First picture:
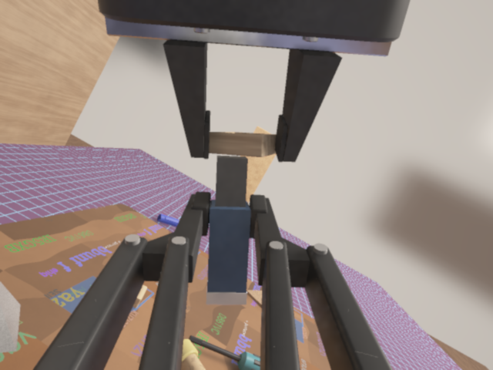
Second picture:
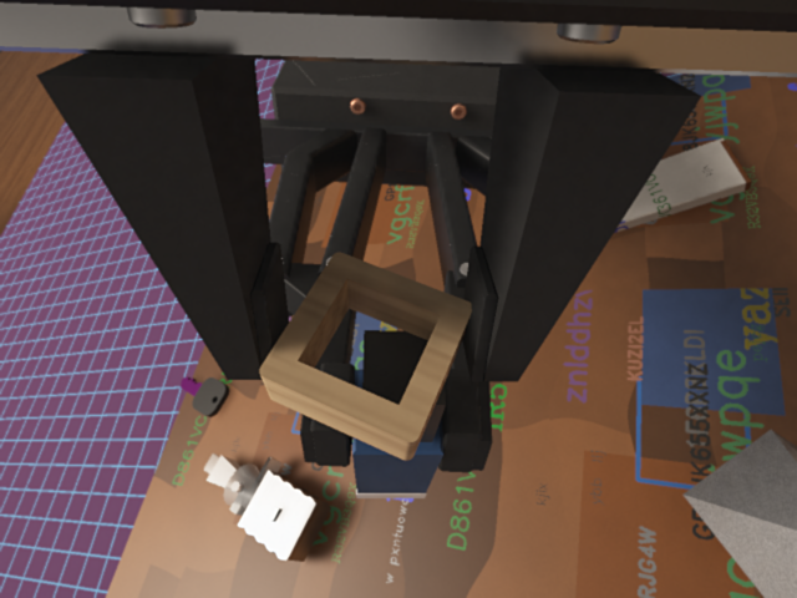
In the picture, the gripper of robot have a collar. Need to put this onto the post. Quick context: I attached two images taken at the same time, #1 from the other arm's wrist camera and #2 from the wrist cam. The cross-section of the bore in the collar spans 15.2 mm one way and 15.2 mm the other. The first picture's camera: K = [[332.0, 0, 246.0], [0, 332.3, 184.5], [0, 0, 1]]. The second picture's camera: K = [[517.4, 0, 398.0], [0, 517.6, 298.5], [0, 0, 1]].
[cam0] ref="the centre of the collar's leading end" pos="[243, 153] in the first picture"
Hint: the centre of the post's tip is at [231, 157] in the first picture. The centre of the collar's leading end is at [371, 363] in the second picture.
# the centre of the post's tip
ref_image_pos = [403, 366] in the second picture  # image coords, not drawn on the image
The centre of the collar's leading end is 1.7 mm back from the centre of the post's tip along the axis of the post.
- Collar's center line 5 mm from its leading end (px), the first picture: [244, 141]
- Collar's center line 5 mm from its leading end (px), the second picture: [371, 349]
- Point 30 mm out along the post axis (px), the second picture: [417, 255]
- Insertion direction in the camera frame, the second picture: [-0.04, 0.52, 0.85]
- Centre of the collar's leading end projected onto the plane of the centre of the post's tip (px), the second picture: [371, 368]
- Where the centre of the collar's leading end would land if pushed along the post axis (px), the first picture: [243, 157]
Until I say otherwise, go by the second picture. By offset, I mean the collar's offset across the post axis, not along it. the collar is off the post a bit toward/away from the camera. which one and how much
toward, 1 mm
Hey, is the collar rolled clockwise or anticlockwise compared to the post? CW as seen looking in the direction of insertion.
Clockwise
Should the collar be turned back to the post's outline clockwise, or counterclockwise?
counterclockwise
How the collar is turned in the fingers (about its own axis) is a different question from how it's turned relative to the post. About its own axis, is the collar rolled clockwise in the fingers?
Yes
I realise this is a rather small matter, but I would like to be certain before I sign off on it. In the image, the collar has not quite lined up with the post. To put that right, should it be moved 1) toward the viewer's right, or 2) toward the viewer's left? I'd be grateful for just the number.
1
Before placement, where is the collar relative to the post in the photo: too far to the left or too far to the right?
It's too far to the left.
